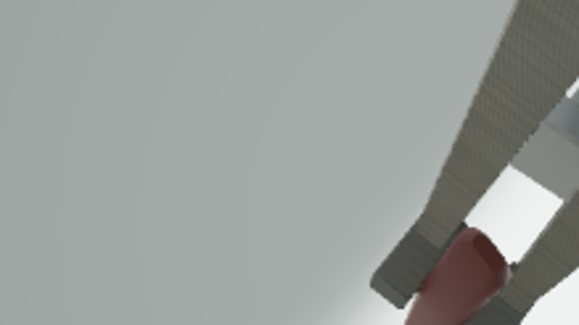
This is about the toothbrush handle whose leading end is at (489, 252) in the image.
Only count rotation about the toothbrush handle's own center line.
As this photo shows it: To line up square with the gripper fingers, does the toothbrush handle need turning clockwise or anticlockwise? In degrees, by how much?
Anticlockwise, 15°
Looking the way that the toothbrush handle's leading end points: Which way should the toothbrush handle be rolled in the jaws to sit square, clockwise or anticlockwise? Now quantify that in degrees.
Clockwise, 15°
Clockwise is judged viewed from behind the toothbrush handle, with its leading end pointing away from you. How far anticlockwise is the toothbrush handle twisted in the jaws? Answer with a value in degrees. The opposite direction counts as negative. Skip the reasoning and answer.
+15
